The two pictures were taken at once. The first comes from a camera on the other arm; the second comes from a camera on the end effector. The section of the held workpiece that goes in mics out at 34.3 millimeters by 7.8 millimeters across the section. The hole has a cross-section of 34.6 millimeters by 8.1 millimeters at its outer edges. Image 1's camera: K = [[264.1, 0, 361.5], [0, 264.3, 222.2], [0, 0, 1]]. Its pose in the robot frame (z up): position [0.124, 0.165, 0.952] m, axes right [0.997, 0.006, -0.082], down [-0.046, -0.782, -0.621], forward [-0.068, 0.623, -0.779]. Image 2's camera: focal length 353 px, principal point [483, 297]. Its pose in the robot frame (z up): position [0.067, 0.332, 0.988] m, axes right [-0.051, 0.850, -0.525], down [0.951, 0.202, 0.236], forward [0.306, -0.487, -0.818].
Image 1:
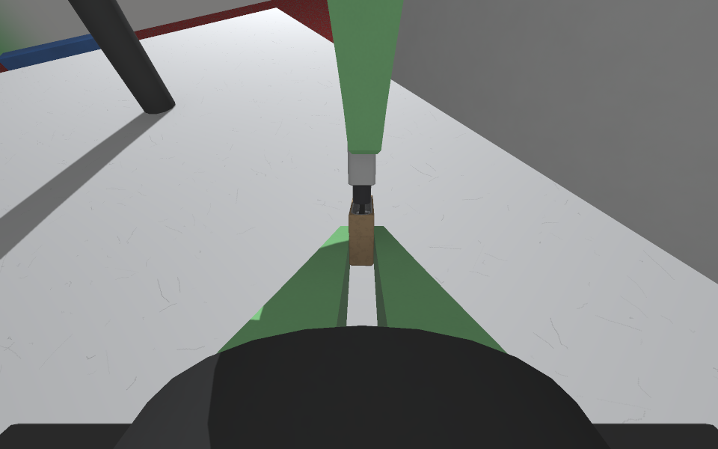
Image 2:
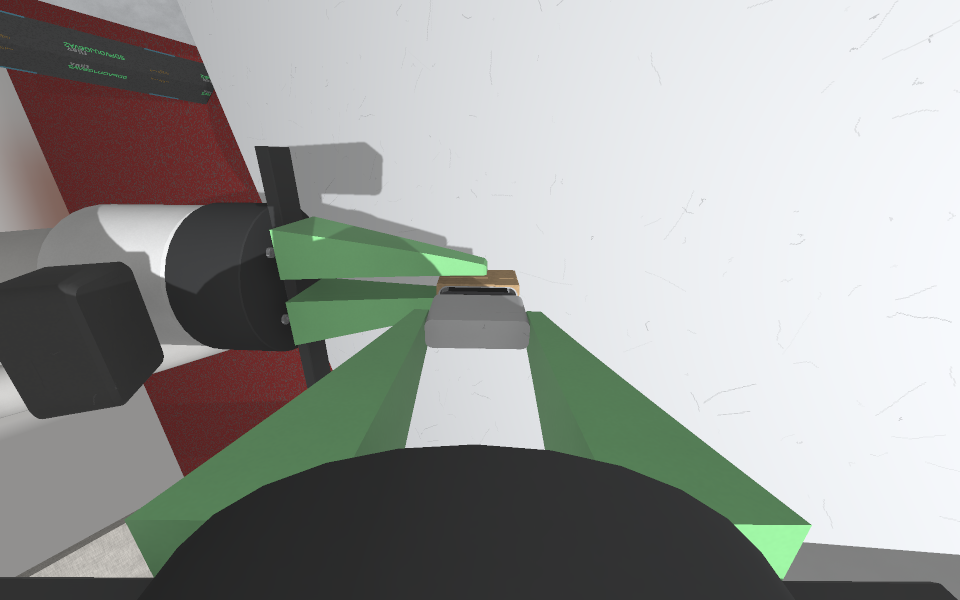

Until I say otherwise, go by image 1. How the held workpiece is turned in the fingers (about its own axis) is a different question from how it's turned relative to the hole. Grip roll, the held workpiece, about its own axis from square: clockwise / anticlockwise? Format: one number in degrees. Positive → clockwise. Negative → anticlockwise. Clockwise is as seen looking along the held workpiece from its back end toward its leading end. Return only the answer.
0
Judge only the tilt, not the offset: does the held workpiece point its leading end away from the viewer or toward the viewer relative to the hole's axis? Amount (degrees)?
0 deg
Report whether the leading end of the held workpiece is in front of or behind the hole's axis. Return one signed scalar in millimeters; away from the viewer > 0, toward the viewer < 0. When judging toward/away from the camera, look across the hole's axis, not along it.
0
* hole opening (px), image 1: [362, 203]
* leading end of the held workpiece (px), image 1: [362, 195]
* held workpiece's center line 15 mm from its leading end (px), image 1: [362, 163]
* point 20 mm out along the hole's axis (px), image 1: [362, 161]
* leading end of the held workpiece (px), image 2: [477, 299]
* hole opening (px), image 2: [478, 296]
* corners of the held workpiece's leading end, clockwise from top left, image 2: [439, 290], [516, 292], [515, 308], [439, 307]
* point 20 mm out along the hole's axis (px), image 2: [477, 314]
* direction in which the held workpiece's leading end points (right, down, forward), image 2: [-0.01, -0.37, 0.93]
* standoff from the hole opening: 4 mm
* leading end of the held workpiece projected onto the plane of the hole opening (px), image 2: [478, 296]
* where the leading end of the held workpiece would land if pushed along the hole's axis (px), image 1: [362, 203]
